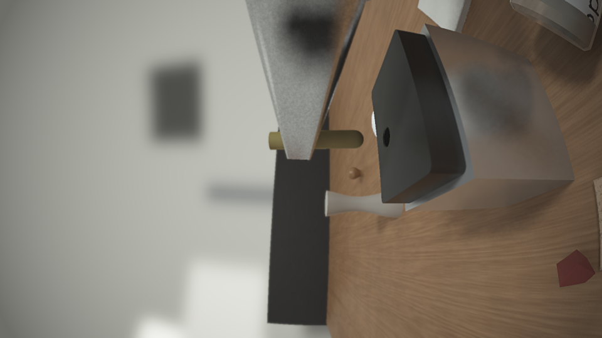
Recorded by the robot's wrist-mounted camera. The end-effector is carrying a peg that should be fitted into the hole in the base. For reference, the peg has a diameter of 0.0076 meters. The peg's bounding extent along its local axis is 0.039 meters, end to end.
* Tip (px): (363, 139)
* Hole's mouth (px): (386, 137)
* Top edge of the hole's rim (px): (386, 127)
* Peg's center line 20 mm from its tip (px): (314, 139)
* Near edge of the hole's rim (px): (389, 137)
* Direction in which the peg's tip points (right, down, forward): [0.99, -0.01, -0.13]
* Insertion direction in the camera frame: [1.00, 0.03, -0.03]
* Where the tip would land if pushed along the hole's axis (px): (387, 140)
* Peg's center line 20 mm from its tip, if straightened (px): (314, 137)

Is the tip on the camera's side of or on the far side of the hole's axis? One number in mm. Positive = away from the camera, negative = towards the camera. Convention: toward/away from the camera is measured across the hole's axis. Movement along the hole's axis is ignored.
-2.1

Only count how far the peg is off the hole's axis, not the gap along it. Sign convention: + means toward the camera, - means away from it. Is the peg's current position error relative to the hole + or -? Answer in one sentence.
The error is +.

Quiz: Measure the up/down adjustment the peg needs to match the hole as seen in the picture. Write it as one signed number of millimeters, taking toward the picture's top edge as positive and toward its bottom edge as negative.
+1.4 mm

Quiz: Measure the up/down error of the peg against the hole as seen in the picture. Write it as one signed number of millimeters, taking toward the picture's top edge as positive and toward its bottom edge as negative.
-1.4 mm

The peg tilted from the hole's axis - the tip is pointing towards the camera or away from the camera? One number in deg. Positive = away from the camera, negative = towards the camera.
-5

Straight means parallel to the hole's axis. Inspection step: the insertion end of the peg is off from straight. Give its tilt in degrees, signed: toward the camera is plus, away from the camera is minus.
5°

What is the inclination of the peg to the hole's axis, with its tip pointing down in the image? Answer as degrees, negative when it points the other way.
-3

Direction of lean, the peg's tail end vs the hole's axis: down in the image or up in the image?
Down
